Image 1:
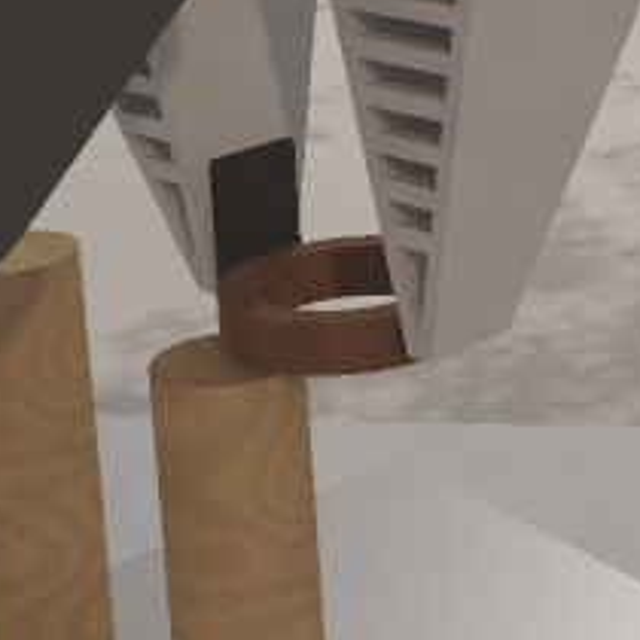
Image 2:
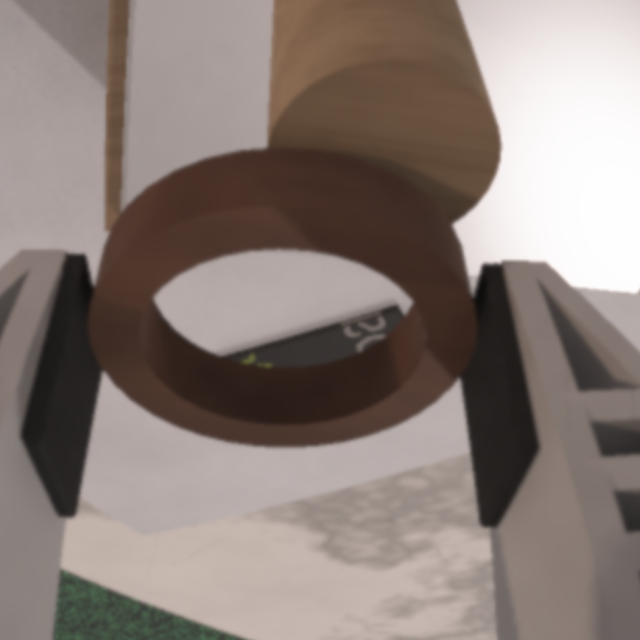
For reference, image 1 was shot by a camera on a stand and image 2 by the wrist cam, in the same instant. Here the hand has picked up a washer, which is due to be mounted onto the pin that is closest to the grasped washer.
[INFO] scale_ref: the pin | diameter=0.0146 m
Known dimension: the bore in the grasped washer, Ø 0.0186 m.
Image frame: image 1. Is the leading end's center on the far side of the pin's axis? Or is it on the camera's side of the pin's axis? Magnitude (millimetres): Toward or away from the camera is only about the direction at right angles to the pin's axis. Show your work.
Image 1: leading end at (353, 328), pin at (226, 358)
Image 2: leading end at (283, 288), pin at (385, 161)
Let g be the gap along the axis, d the offset away from image 1's camera, and s the offset to the right in image 1
s ≈ 12.1 mm
In image 1 it looks 1.5 mm out along the axis: 0.94 g + 0.35 d - 0.01 s = 1.5
In image 2 it looks -8.0 mm across the axis (right is positive): 0.65 d - 0.76 s = -8.0
Solving: g = 1.0 mm, d = 1.8 mm
Final answer: 1.8 mm to the far side
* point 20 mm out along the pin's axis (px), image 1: (211, 158)
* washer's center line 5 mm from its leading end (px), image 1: (349, 279)
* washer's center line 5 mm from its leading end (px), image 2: (282, 345)
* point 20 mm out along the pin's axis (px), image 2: (418, 450)
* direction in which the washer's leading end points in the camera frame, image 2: [0.02, -0.67, 0.74]
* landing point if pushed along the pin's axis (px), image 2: (283, 277)
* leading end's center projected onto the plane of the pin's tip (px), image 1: (353, 338)

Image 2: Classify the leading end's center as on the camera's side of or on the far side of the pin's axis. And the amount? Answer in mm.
10.0 mm to the far side
